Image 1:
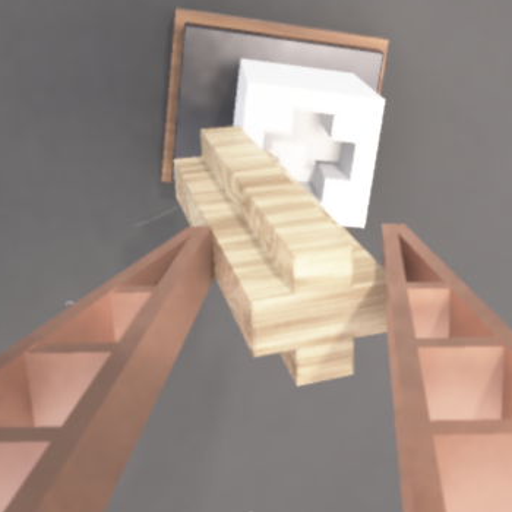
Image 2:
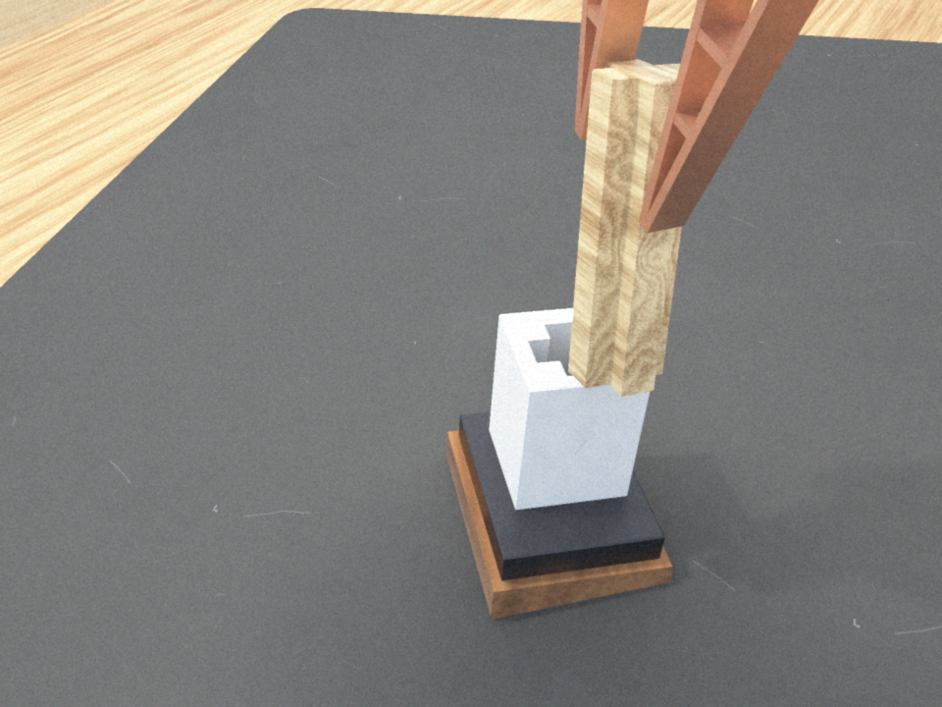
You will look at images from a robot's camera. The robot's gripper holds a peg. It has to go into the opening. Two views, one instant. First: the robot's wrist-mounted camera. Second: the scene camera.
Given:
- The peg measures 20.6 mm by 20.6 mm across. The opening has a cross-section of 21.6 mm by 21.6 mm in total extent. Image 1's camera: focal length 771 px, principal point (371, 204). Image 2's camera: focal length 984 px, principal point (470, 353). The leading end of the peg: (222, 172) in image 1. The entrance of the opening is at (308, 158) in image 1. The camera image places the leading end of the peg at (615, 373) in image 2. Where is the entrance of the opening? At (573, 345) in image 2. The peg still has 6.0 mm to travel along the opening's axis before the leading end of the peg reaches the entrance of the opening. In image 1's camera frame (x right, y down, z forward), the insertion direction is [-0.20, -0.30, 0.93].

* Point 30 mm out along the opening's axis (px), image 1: (327, 196)
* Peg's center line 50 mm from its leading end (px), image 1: (285, 261)
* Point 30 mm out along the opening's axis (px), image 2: (588, 244)
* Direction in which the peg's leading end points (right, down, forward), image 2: [-0.02, 0.88, 0.47]
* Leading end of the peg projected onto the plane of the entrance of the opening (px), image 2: (611, 393)
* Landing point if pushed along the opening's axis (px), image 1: (222, 165)
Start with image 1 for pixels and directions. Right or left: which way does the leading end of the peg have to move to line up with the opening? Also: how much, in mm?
Right, 19 mm
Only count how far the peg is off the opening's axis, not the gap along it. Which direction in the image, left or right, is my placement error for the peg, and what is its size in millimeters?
Left, 19 mm
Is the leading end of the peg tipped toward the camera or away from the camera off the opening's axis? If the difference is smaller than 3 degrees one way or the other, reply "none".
Toward
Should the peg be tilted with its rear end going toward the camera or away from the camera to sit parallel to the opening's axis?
Toward
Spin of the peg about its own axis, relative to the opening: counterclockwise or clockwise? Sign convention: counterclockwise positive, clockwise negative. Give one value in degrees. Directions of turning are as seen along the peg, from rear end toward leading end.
+9
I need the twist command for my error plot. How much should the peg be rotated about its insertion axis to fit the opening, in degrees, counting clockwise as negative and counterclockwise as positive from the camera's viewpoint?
-9°
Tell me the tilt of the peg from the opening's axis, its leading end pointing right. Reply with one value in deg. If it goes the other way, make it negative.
-10
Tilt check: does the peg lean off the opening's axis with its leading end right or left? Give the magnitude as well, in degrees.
Left, 10 degrees
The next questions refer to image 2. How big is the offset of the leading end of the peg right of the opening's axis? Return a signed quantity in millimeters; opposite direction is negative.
+11
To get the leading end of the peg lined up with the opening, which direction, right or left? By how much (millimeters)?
Left, 11 mm
